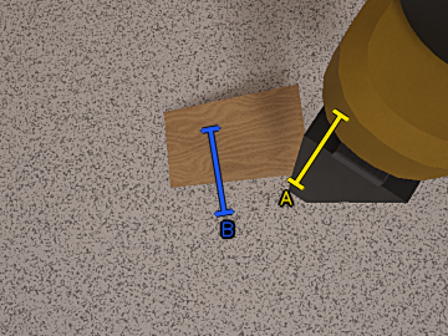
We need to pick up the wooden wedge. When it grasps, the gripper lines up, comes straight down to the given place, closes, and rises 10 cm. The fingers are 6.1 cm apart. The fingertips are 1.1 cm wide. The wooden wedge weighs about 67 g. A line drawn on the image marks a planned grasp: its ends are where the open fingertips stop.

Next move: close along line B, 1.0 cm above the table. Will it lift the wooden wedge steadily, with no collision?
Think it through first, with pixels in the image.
Open fingertips: [210, 129] and [224, 212]
Way in: a finger hits the wooden wedge at [217, 125].
Answer: No.
